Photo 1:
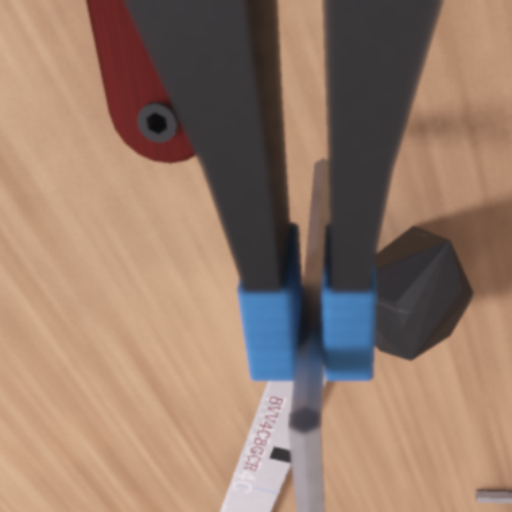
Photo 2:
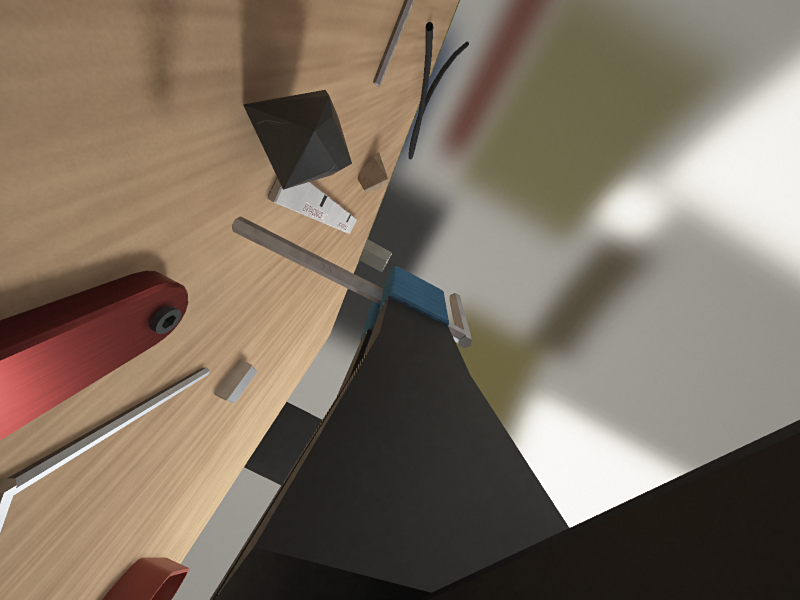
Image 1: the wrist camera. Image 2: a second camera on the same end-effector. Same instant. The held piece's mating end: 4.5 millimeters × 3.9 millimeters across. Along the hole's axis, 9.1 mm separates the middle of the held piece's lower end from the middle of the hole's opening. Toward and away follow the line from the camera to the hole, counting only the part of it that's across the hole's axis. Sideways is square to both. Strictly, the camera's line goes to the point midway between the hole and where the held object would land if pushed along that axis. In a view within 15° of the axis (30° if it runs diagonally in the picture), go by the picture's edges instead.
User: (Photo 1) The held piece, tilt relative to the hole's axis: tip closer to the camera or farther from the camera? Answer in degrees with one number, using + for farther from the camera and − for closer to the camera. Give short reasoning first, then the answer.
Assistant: If it were straight, the held piece would be seen about 18° from end-on
It's seen about 27° from end-on
Its rear end leans 27 - 18 = 9° farther from the camera, so its tip points closer to the camera
So: -9
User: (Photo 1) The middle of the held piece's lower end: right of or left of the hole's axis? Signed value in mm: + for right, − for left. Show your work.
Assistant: Tip at (323, 167), hole at (156, 123)
Gap along the axis ≈ 9.1 mm
Pushed straight in, it lands at (323, 154)
Its miss has a component of 167.2 px right
Scale that way ≈ 4.65 px/mm
Offset = 167.2 / 4.65 = 36.0 mm
So: 36.0
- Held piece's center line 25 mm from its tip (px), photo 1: (319, 230)
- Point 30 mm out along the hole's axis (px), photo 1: (119, 167)
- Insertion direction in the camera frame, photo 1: [-0.04, -0.53, 0.85]
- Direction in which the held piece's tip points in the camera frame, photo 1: [0.00, -0.65, 0.76]
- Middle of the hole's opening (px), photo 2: (169, 321)
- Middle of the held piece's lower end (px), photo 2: (235, 223)
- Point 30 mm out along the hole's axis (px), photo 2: (260, 368)
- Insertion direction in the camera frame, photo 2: [-0.88, -0.48, -0.06]
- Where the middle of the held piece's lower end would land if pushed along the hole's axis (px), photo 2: (203, 206)
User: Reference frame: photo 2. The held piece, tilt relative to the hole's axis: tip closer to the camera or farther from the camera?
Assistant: Closer
